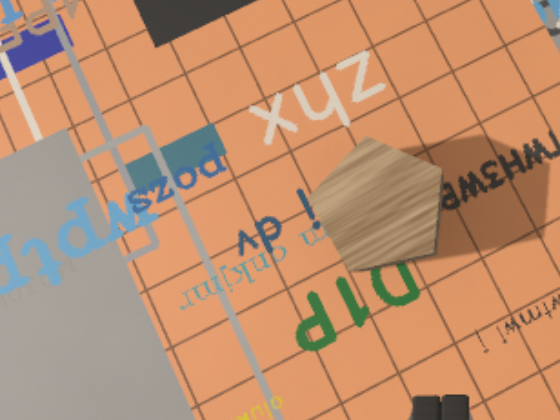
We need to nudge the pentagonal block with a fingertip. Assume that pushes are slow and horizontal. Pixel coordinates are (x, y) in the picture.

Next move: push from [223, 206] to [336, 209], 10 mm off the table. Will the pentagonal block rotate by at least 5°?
No.

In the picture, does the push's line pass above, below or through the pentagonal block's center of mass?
Through it

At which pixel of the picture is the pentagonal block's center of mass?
[385, 209]

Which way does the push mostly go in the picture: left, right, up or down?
right
